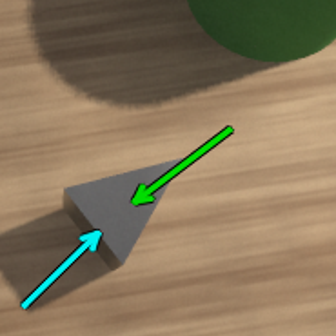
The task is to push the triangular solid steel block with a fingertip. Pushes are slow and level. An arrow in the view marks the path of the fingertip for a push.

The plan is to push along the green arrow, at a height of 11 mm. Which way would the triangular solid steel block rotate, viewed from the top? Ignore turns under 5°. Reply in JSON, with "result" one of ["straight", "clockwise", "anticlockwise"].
{"result": "straight"}
